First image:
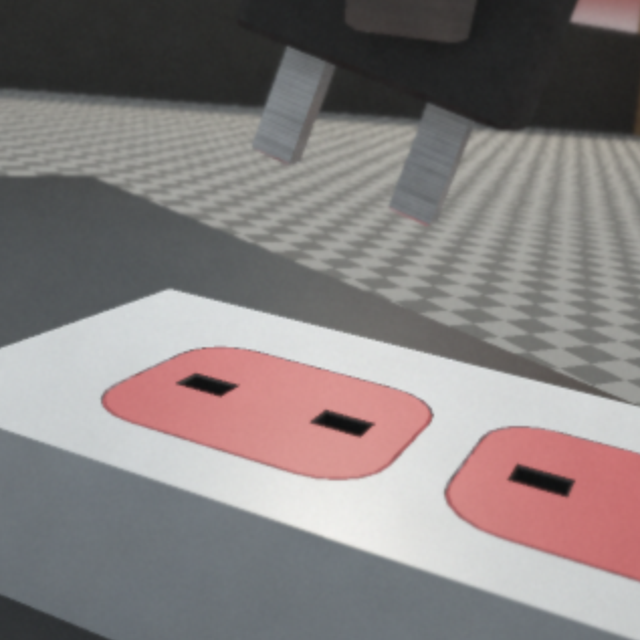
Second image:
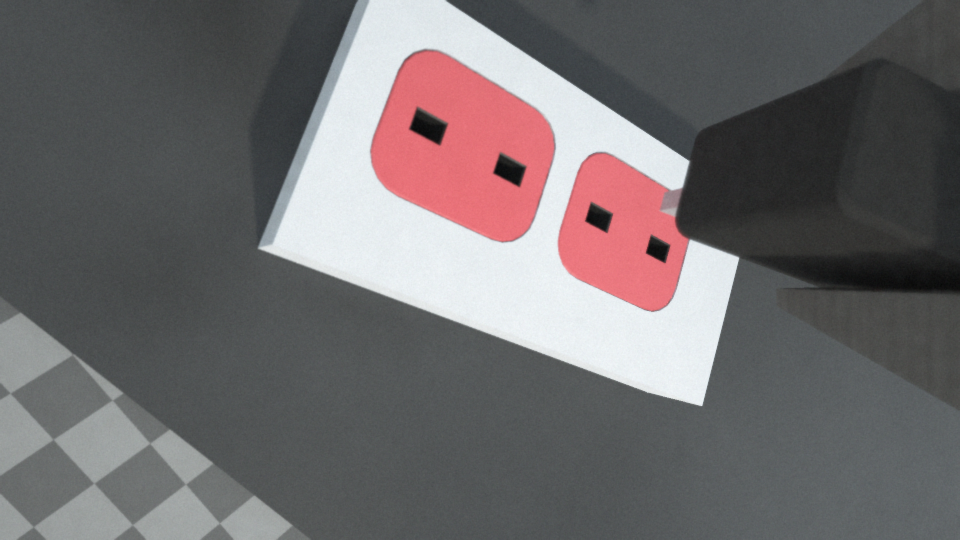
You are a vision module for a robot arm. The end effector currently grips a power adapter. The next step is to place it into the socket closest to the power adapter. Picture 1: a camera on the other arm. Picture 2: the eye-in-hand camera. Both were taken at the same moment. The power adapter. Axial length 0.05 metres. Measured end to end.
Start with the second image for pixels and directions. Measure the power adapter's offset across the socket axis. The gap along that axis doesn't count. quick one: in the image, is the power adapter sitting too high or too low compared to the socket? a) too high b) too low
a

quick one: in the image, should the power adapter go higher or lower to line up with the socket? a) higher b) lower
b

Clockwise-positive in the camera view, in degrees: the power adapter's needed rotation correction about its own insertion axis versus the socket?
3°

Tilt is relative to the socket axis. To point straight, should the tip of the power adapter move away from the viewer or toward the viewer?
toward

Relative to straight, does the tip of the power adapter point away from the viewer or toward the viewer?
away

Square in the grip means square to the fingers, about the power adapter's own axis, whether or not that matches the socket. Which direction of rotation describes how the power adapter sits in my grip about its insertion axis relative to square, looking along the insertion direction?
Clockwise

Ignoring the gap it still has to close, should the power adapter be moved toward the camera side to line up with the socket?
No

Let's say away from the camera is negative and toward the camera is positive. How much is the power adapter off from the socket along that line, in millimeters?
+5.9 mm

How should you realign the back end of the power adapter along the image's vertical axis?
Tilt it down

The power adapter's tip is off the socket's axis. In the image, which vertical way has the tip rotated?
Down

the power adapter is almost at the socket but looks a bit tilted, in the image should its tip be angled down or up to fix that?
its tip should be angled up.
